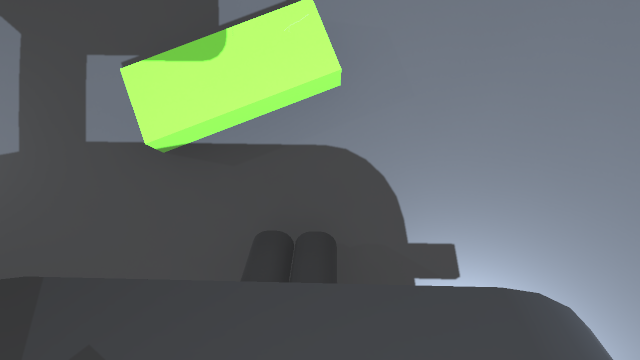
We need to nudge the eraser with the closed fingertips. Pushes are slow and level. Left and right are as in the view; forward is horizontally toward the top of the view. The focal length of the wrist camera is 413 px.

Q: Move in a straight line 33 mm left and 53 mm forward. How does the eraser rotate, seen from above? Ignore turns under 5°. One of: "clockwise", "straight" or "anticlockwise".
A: clockwise

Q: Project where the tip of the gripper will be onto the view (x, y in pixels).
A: (189, 69)

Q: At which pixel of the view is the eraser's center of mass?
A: (235, 77)

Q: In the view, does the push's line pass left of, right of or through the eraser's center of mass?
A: Left of it
